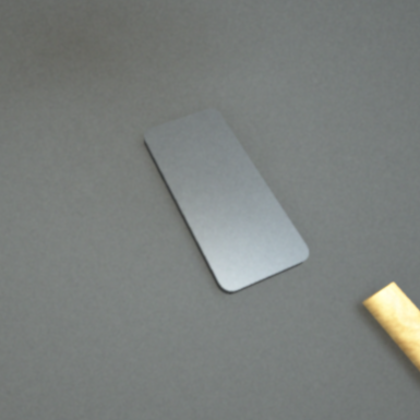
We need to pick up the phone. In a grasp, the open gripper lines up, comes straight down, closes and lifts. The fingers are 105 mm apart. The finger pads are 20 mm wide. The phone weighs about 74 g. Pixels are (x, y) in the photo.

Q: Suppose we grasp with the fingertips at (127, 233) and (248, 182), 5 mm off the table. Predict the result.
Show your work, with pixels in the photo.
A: Way in: a finger hits the phone at (257, 190).
Answer: A finger hits the phone on the way in.
